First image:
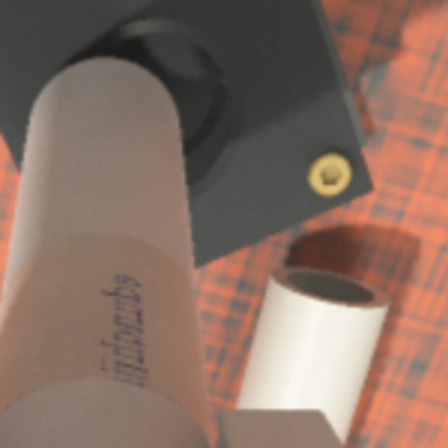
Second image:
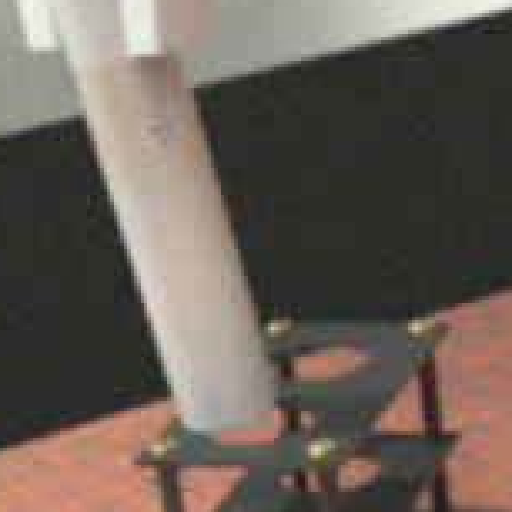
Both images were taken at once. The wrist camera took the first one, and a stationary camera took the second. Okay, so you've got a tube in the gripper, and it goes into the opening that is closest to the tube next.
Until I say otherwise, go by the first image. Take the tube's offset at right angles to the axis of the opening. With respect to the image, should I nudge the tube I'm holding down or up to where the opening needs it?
up

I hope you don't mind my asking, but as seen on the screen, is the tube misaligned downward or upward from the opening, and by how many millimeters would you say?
Downward, 2 mm

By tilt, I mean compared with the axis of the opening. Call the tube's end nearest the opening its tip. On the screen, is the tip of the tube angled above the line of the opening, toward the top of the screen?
Yes

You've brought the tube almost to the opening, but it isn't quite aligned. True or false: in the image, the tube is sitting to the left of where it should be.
True
